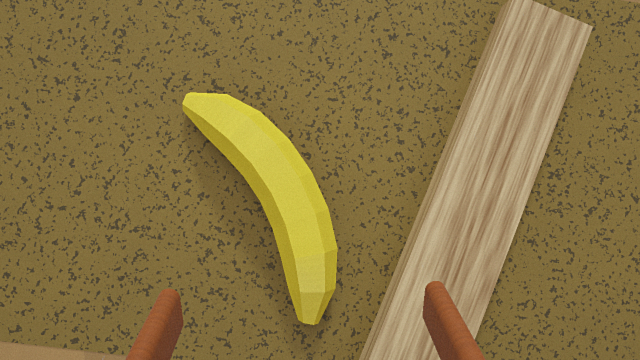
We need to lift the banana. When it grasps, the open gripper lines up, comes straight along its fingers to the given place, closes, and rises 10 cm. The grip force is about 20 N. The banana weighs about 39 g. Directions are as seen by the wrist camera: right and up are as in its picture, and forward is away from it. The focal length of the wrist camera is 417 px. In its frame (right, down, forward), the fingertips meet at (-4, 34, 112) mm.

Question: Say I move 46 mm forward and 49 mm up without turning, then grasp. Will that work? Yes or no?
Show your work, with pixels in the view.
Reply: Open fingertips: (221, 142) and (392, 139)
Their height above the table: 40 mm
Way in: clear.
Between the pads: nothing. They close 16 mm short of it.
Answer: No

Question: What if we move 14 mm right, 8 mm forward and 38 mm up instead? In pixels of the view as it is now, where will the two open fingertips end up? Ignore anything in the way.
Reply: (239, 166) and (464, 162)

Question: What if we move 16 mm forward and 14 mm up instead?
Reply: (199, 248) and (410, 242)

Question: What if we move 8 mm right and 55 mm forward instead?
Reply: (247, 266) and (408, 262)
